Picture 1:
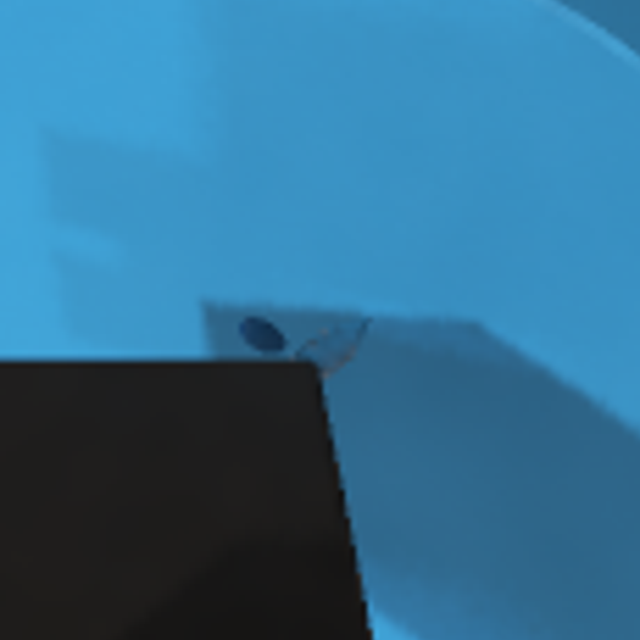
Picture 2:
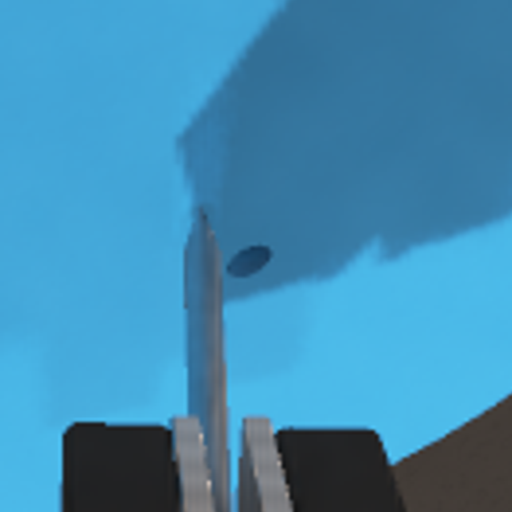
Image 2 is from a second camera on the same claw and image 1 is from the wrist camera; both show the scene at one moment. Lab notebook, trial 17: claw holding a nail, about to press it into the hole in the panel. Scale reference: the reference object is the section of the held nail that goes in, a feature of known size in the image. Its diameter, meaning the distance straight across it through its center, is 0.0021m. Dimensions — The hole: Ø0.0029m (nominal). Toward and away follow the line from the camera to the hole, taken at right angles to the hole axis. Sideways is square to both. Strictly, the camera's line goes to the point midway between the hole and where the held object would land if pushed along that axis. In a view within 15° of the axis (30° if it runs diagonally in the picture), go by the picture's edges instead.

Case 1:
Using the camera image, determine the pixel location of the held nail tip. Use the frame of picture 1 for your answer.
(367, 320)
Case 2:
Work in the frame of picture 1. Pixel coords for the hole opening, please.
(262, 336)
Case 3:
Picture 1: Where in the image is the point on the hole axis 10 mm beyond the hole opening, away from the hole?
(187, 464)
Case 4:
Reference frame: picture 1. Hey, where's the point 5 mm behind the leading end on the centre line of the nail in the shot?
(322, 356)
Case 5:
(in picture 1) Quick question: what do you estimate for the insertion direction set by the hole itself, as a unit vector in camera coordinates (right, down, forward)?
[0.46, -0.70, 0.55]
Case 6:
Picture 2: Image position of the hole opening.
(249, 261)
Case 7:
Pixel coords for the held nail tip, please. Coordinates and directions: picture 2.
(199, 207)
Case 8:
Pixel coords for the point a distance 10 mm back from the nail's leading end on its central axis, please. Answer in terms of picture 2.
(205, 357)
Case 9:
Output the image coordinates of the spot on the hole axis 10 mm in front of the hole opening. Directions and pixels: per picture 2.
(319, 389)
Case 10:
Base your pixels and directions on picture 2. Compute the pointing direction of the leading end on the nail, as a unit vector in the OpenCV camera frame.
[0.03, -0.84, 0.54]
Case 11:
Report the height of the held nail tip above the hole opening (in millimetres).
0.2
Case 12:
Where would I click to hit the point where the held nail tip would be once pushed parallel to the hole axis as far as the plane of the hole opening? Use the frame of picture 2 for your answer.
(198, 204)
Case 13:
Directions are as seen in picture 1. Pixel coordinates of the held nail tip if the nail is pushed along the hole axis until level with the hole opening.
(368, 317)
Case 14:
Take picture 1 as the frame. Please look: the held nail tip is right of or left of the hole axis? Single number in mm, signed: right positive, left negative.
+4.6
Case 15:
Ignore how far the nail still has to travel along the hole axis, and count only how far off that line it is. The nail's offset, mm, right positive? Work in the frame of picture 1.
4.6 mm
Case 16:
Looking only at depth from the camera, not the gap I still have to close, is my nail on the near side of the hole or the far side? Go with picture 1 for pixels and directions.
It's on the near side.
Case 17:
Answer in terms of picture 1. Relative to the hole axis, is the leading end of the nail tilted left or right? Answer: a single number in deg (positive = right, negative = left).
+13.4
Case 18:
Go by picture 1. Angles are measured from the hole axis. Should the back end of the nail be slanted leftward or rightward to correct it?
It should be slanted rightward.
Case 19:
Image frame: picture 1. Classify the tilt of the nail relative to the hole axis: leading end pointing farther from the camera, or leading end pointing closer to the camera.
Farther
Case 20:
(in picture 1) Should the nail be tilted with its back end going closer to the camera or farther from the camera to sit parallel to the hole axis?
Farther
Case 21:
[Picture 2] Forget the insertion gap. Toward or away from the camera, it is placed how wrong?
Too much toward the camera
